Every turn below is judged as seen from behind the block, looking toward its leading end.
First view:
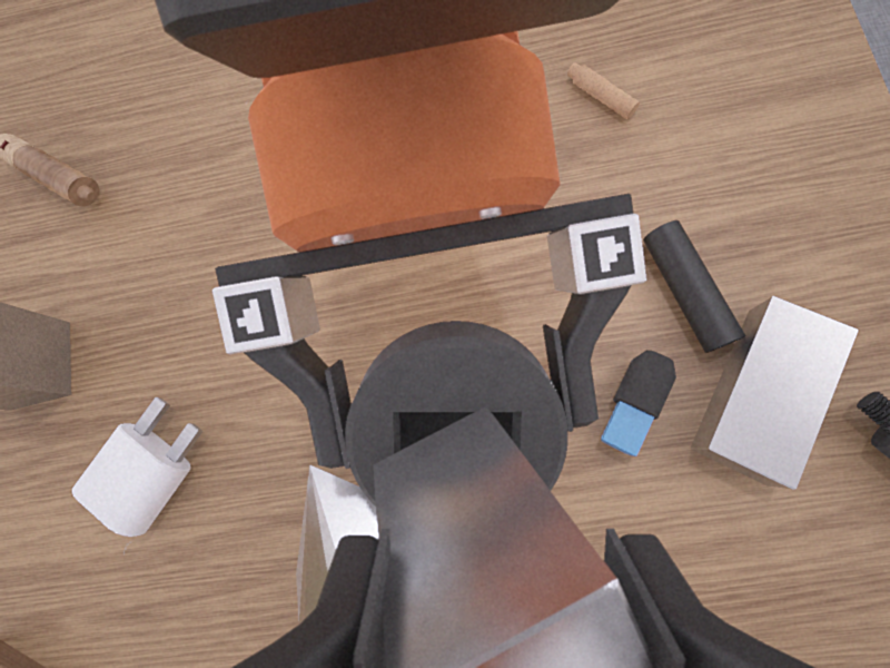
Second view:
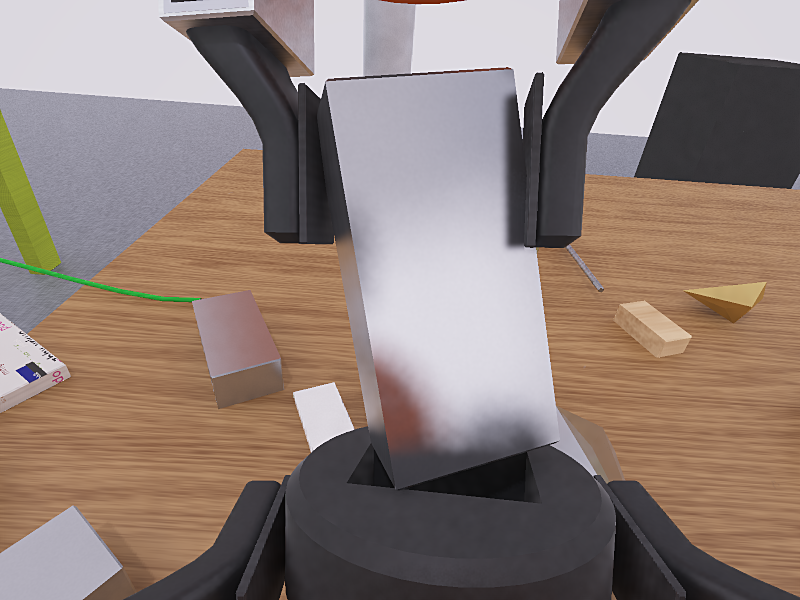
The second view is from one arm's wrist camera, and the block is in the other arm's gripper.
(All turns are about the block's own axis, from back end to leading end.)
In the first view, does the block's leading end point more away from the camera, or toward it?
away
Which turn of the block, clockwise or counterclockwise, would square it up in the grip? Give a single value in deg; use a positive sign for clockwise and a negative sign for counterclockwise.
24.9
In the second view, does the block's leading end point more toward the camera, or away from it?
away
